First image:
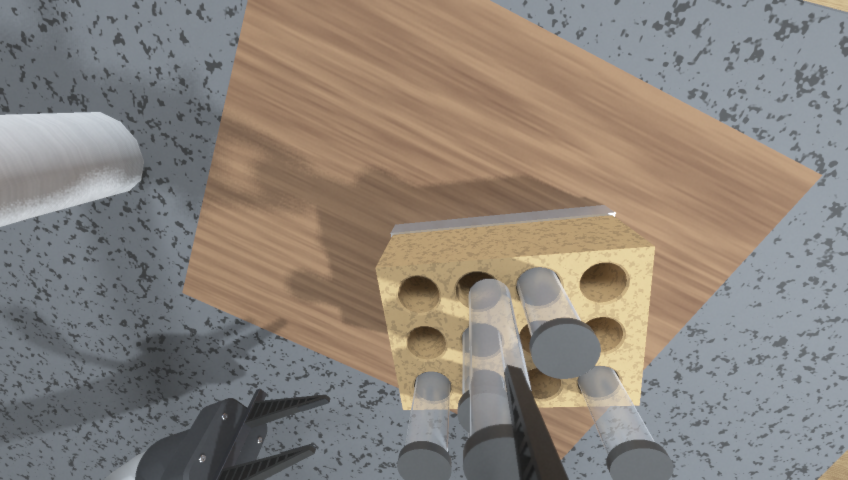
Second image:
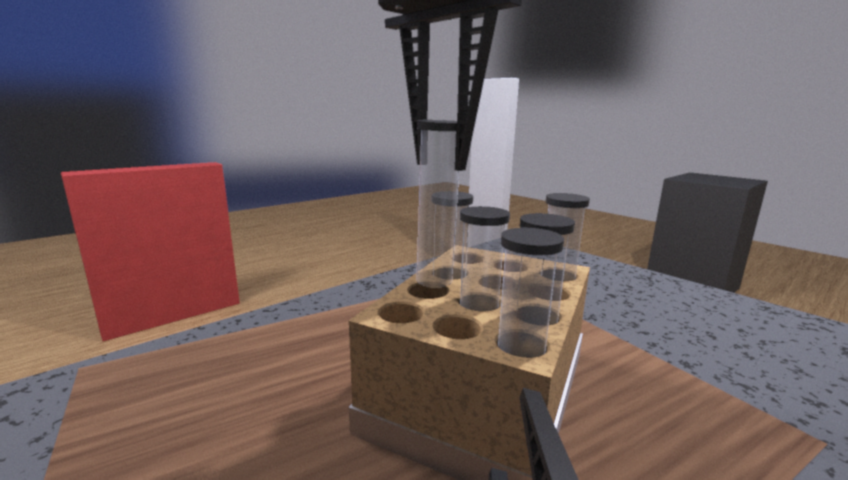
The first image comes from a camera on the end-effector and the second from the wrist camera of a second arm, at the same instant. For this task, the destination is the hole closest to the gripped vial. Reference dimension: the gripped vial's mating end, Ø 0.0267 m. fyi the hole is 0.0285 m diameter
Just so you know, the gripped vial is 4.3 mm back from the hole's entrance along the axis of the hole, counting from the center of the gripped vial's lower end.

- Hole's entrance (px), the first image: (477, 292)
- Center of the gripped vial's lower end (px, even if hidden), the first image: (489, 296)
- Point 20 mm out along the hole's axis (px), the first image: (478, 308)
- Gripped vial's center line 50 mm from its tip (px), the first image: (495, 347)
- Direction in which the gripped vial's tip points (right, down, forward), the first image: [0.11, -0.38, 0.92]
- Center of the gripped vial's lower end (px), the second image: (434, 281)
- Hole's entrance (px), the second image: (428, 289)
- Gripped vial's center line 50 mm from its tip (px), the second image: (437, 216)
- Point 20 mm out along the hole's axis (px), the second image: (428, 264)
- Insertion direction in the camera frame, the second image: [-0.02, 0.95, 0.30]
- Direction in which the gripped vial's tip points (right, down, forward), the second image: [-0.04, 0.95, 0.32]
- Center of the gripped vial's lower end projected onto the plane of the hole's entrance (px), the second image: (434, 286)
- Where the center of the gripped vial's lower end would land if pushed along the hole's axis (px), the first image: (488, 292)

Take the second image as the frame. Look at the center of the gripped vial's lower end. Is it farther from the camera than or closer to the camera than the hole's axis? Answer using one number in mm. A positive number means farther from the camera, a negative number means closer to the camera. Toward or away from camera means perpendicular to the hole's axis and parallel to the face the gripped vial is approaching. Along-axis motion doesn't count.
+6.3

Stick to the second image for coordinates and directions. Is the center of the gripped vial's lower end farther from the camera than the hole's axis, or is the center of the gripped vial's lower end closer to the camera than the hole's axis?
Farther

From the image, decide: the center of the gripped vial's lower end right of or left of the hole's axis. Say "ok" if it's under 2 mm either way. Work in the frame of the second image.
Right

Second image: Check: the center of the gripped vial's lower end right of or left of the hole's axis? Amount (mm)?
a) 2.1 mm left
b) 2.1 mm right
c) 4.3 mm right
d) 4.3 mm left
c

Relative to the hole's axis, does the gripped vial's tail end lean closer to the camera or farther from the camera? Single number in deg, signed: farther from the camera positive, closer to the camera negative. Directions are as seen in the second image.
-1

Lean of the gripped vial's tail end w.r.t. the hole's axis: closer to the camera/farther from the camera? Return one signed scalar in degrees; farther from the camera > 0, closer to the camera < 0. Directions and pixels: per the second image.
-1
